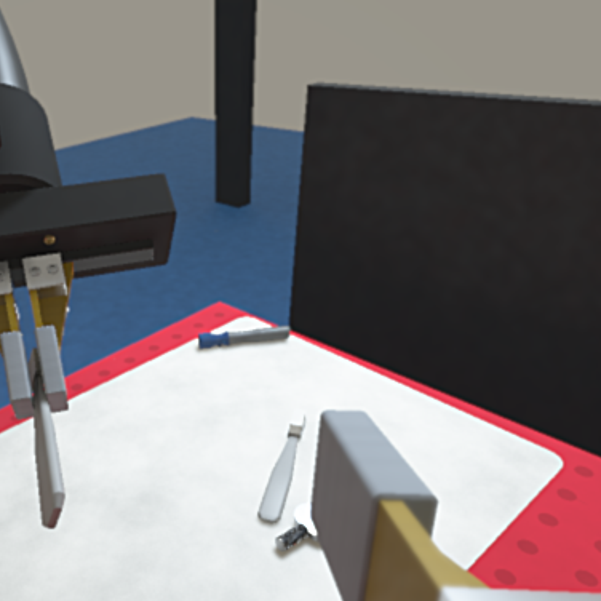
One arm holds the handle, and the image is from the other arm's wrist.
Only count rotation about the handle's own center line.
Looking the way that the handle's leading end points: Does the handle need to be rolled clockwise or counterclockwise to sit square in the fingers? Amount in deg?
Clockwise, 25°
